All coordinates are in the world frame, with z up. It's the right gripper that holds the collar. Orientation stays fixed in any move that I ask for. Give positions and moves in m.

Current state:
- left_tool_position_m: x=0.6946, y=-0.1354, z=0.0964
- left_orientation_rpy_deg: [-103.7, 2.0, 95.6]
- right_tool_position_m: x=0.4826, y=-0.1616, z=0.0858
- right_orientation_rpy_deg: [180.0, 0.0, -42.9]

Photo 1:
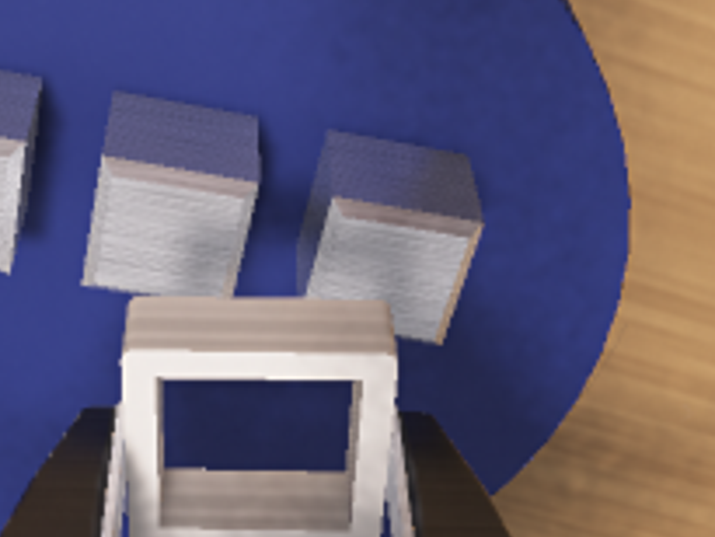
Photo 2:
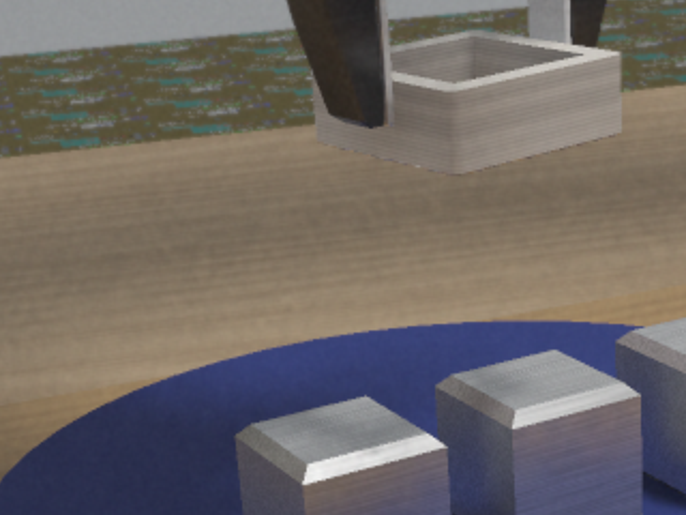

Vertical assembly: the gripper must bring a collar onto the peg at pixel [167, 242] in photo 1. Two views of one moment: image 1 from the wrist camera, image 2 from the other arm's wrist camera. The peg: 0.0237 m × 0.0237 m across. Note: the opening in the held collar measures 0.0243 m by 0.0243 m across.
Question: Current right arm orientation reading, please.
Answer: [180.0, 0.0, -42.9]
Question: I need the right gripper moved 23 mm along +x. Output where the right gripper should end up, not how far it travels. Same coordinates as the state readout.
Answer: x=0.5056, y=-0.1616, z=0.0858
